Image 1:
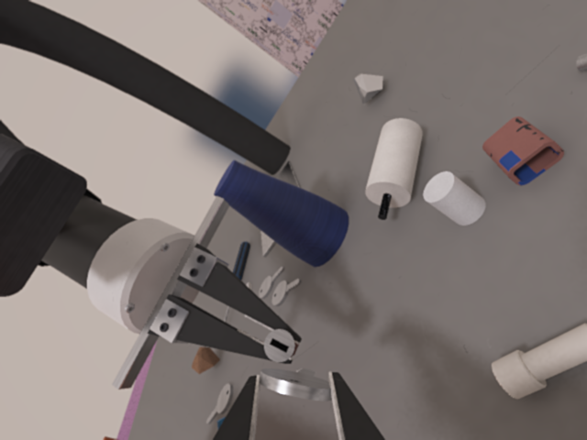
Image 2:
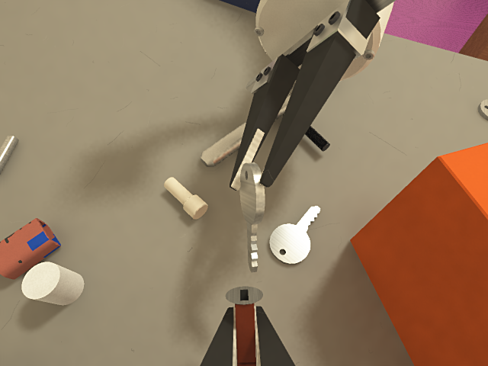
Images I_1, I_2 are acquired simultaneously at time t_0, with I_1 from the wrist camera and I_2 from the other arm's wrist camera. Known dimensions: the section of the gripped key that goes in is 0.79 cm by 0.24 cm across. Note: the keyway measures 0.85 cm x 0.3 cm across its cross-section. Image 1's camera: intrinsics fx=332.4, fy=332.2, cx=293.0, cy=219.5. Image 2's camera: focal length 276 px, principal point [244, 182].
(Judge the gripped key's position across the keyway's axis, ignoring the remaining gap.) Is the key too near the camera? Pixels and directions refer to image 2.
No

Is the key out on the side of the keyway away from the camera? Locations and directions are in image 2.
Yes
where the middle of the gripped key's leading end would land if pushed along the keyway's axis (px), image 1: [307, 371]
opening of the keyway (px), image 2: [244, 294]
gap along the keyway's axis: 0.0026 m
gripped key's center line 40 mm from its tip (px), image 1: [294, 386]
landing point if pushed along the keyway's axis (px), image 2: [253, 276]
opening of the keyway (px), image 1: [279, 345]
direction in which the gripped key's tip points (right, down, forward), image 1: [0.13, 0.32, 0.94]
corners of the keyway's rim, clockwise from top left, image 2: [240, 289], [247, 289], [248, 300], [240, 300]

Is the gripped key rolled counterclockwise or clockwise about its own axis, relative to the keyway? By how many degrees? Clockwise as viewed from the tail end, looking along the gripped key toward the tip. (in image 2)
counterclockwise, 14°

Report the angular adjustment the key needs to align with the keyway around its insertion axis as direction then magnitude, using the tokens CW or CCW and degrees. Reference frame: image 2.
CW 14

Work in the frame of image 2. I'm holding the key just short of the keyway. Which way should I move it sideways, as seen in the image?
Left.

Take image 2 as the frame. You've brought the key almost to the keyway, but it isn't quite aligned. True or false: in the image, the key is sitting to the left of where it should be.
False
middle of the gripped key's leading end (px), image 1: [306, 372]

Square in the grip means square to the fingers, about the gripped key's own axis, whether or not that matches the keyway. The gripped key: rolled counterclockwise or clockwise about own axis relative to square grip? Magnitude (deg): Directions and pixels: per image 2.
clockwise, 14°

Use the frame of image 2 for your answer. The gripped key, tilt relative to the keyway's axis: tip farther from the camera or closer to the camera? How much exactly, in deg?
farther, 1°
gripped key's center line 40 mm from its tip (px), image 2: [250, 177]
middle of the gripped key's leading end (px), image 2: [253, 271]
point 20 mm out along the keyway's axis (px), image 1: [271, 347]
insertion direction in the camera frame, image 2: [0.03, 1.00, 0.07]
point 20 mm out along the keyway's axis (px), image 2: [242, 241]
